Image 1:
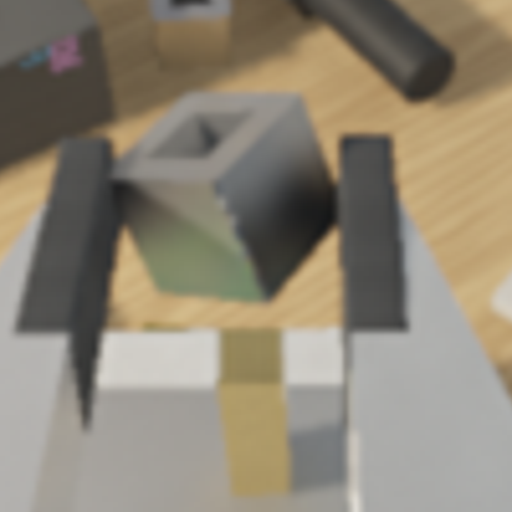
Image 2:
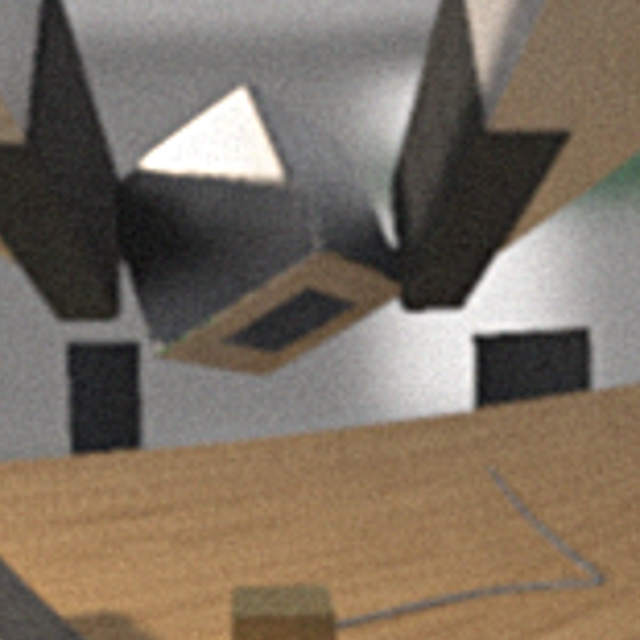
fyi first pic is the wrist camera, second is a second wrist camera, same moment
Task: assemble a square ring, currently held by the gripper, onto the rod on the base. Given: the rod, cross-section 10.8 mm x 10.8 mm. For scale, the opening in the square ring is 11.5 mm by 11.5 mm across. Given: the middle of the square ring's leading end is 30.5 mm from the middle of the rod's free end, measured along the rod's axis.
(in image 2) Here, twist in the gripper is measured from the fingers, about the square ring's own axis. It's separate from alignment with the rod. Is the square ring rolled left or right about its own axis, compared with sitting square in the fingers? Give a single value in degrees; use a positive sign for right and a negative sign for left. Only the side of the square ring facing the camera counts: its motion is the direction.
-34
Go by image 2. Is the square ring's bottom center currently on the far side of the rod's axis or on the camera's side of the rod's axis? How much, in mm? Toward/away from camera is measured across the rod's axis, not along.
camera's side, 1.4 mm
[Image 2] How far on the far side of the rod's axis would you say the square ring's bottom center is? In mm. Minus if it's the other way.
-1.4
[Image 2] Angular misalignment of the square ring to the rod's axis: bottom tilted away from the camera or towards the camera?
towards
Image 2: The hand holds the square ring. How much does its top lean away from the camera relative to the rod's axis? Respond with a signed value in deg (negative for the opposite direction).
+22
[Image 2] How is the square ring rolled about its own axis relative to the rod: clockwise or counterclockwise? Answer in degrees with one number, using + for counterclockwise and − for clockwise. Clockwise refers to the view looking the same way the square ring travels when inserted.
-30
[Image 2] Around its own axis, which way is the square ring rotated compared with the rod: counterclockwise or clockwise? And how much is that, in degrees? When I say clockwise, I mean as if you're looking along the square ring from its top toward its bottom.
clockwise, 30 degrees
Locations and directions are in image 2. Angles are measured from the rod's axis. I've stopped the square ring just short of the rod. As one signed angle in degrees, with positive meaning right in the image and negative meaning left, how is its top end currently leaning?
-19°
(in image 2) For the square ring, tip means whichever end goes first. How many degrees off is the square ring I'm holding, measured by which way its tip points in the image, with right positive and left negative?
19°
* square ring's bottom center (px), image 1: [252, 253]
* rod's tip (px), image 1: [250, 355]
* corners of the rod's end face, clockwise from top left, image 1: [217, 327], [283, 326], [284, 384], [216, 385]
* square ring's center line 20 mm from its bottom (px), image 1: [200, 135]
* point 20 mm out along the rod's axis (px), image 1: [244, 286]
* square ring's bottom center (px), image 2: [291, 322]
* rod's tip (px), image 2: [281, 599]
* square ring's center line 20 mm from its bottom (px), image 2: [228, 170]
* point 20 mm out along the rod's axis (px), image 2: [276, 421]
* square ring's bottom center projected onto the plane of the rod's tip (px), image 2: [298, 602]
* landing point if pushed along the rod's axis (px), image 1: [261, 363]
